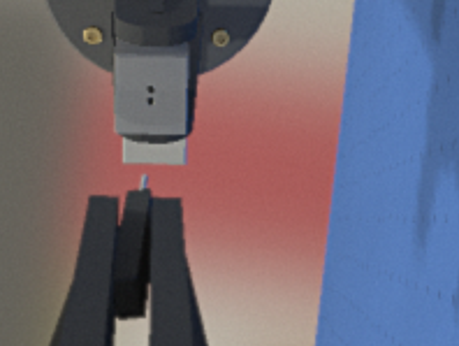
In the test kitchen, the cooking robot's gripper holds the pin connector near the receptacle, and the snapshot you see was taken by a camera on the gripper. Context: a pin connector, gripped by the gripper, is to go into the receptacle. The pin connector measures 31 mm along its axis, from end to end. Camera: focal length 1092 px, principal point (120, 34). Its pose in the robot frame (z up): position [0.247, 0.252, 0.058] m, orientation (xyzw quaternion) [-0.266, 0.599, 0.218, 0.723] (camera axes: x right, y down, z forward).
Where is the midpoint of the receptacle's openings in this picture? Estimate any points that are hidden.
(151, 95)

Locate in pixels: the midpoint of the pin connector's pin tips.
(146, 184)

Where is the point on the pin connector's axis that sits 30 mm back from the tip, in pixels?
(128, 294)

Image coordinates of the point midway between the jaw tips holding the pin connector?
(136, 227)

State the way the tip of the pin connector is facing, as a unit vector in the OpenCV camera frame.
[0.10, -0.34, 0.94]

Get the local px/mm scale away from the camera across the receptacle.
4.8

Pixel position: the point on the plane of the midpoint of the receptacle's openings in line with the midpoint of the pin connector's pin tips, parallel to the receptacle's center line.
(150, 77)

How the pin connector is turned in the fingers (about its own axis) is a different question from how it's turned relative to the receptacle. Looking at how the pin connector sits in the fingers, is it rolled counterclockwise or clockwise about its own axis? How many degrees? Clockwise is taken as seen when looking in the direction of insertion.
Hard to tell from this view: somewhere between 4 degrees counterclockwise and 36 degrees counterclockwise. A closer look or another angle would help.

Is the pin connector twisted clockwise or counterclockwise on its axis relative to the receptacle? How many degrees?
Hard to tell from this view: probably between 6 degrees clockwise and 26 degrees counterclockwise. A closer look or another angle would help.

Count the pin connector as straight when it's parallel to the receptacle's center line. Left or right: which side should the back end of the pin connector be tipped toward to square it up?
Right

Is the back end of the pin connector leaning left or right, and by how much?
Left, 4°

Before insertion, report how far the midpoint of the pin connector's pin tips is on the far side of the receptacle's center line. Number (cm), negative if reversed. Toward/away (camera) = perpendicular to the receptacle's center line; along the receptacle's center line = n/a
-0.38

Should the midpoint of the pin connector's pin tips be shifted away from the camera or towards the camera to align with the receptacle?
Away

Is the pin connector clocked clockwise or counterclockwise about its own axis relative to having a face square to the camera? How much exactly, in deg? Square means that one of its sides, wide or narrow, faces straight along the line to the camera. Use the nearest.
Unclear from this view: probably between 8 degrees clockwise and 24 degrees counterclockwise. A closer look or another angle would help.

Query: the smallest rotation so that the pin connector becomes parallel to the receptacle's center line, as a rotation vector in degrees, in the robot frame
[1, -3, 0]

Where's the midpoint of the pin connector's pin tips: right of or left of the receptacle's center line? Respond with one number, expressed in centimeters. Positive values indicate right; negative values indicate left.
-0.02

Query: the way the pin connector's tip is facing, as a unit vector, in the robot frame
[0.94, 0.35, 0.07]
